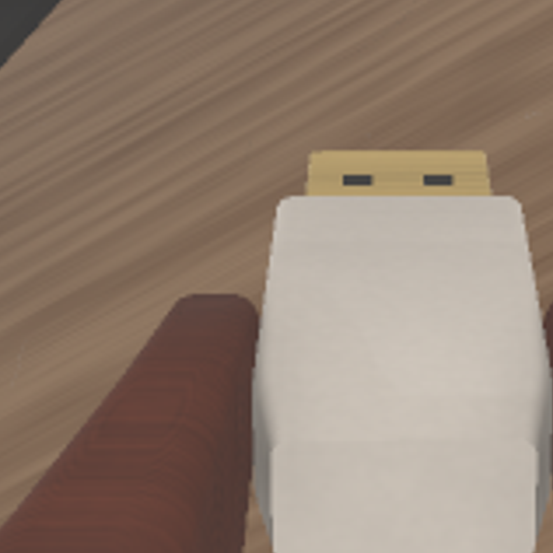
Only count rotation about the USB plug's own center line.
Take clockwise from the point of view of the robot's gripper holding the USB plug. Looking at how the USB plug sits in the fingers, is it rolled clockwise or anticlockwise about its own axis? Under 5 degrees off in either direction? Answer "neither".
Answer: neither
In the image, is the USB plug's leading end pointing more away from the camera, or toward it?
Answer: away
